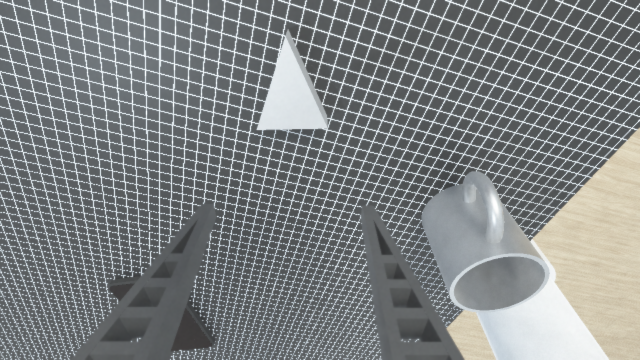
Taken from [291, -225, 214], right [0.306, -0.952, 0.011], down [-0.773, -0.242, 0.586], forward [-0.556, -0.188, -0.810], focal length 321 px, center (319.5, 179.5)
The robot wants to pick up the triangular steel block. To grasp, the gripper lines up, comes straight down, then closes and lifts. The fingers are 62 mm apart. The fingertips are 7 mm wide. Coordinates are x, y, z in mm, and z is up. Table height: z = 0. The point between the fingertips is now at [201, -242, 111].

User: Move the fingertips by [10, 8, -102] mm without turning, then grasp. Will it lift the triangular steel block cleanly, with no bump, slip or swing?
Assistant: Yes.
